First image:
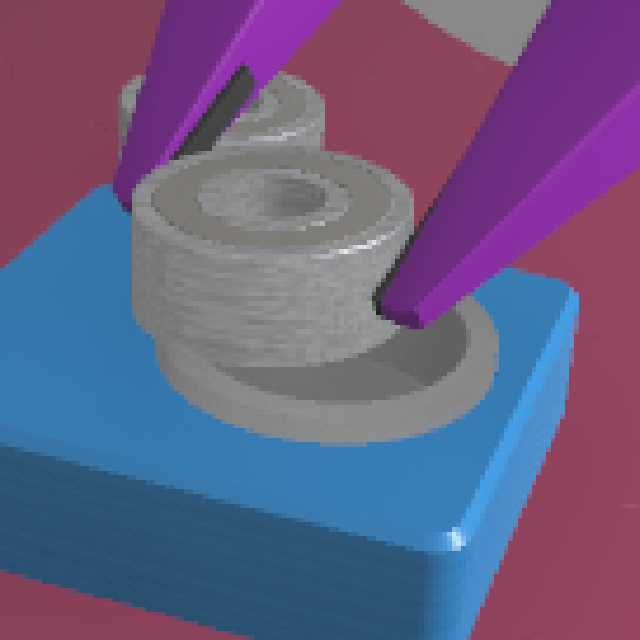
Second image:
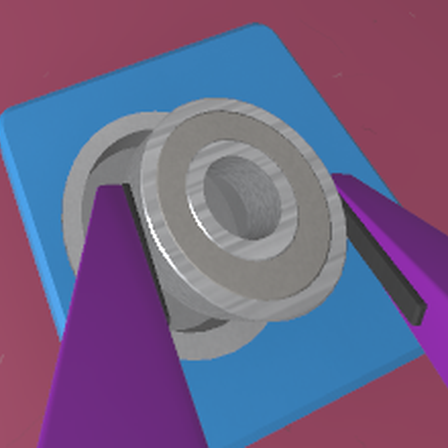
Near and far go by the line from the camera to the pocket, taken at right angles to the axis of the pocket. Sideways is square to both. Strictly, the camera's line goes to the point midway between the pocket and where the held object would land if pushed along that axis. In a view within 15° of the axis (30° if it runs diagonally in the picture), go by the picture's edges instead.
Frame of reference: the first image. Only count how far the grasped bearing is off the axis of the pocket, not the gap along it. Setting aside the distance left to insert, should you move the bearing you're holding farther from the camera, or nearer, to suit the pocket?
Nearer

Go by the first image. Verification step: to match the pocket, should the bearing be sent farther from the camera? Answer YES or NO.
NO

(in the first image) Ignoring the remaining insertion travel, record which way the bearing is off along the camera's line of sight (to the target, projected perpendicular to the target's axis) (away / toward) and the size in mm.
Away, 3.5 mm

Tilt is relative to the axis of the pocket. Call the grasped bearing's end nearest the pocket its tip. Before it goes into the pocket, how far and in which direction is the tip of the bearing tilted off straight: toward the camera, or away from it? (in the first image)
2° toward the camera

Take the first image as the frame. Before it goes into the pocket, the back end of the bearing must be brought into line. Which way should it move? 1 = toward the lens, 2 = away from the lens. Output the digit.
1

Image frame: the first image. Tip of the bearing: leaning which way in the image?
Right

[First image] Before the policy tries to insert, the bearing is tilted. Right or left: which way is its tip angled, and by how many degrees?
Right, 3 degrees

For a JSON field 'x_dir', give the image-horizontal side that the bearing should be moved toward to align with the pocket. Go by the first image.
right
